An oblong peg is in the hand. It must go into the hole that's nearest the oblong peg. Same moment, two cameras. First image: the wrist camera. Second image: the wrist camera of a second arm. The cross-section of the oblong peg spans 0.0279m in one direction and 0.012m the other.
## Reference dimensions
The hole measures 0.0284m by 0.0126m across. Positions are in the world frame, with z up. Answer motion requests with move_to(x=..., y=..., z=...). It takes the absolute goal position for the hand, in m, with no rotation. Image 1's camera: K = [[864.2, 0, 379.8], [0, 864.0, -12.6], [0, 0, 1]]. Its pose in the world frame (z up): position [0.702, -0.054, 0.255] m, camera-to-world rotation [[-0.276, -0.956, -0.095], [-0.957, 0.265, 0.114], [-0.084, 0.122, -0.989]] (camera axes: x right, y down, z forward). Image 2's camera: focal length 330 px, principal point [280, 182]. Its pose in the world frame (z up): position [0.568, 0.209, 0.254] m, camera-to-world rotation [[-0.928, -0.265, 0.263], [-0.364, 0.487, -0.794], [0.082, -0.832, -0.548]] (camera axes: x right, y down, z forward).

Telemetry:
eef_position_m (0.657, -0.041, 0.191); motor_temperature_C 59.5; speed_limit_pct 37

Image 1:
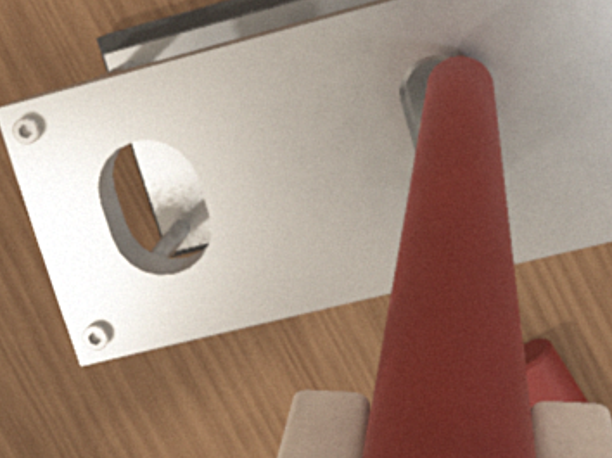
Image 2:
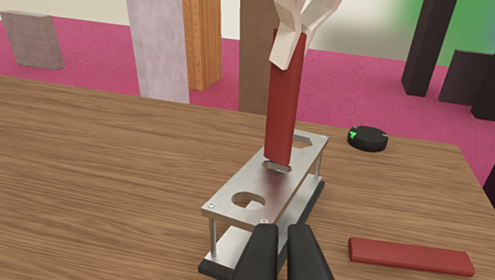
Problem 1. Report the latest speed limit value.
37%
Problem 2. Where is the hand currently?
(0.657, -0.041, 0.191)
